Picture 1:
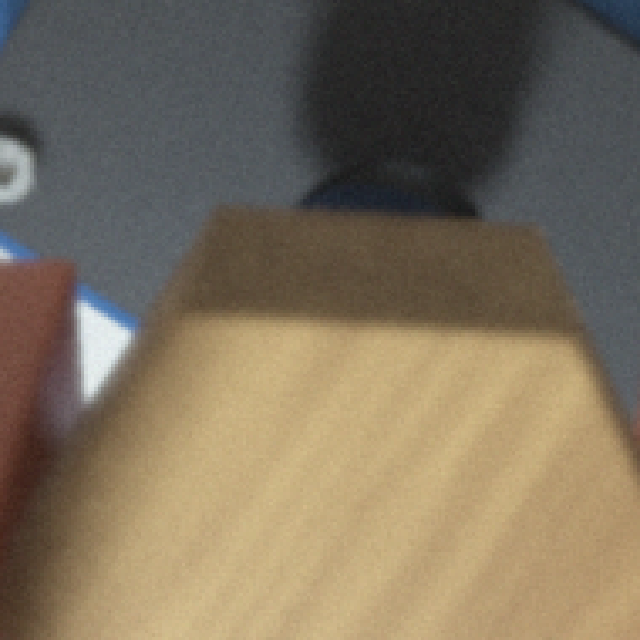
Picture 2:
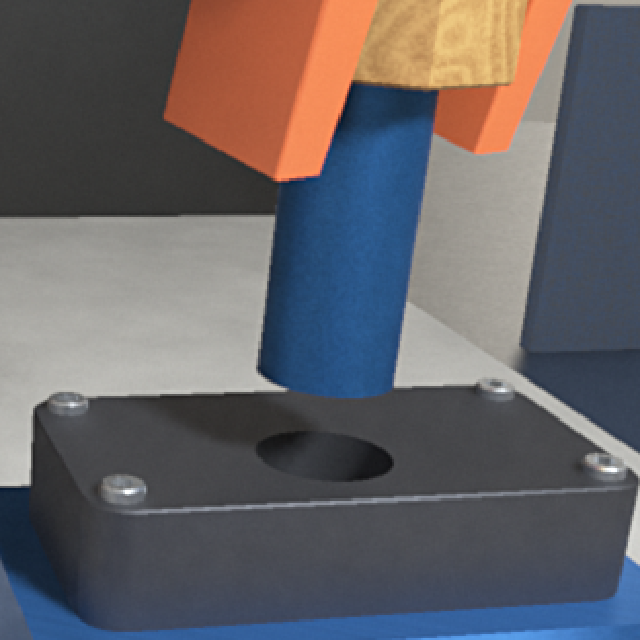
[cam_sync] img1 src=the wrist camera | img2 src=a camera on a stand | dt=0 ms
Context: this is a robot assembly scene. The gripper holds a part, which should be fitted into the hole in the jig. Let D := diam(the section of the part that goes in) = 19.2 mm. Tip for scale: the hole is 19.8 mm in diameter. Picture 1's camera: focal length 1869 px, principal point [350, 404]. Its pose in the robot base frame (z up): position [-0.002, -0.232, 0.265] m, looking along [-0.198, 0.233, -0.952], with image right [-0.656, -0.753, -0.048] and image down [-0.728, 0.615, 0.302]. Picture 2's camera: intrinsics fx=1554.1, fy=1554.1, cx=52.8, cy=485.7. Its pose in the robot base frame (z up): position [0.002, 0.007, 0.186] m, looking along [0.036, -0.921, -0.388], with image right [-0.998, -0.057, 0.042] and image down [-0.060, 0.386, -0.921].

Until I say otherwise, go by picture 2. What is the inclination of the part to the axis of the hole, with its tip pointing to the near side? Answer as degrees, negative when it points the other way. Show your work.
If it were straight, the part would be seen about 72° from end-on
It's seen about 74° from end-on
Its back end leans 74 - 72 = 2° to the far side, so its tip points to the near side
Final answer: 2
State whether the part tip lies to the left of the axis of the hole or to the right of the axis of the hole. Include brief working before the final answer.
Tip at [324, 376], hole at [324, 455]
Gap along the axis ≈ 12.2 mm
Pushed straight in, it lands at [315, 456]
Its miss has a component of 8.5 px left
Scale that way ≈ 7.05 px/mm
Offset = 8.5 / 7.05 = 1.2 mm
Final answer: left
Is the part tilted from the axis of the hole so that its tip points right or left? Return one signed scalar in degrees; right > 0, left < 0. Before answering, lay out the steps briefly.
Tip at [324, 376]
30 mm back along its center line: [354, 161]
If it were straight, that would be at [349, 162]
The difference has a component of 4.9 px right
At about 7.6 px/mm, that's 4.9 / 7.6 = 0.6 mm
Its back end leans asin(0.6 / 30) = 1° that way, so its tip points left
Final answer: -1
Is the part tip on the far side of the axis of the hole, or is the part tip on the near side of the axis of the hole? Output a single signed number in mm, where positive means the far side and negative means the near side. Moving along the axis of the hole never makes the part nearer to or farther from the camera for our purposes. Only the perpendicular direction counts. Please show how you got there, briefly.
Picture 2: tip at [324, 376], hole at [324, 455]
Picture 1: tip at [364, 300], hole at [385, 272]
Let g be the gap along the axis, d the offset away from picture 2's camera, and s the offset to the right in picture 2
s ≈ -1.2 mm
In picture 2 it looks 11.1 mm out along the axis: 0.93 g + 0.36 d = 11.1
In picture 1 it looks -1.4 mm across the axis (right is positive): 0.77 d + 0.64 s = -1.4
Solving: g = 12.3 mm, d = -0.8 mm
Final answer: -0.8
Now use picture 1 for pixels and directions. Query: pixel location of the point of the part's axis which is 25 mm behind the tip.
[362, 391]
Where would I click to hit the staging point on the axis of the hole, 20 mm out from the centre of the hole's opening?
[377, 332]
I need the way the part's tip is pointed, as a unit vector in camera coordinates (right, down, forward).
[0.01, -0.30, 0.95]
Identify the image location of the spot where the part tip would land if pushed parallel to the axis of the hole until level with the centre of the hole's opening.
[369, 266]
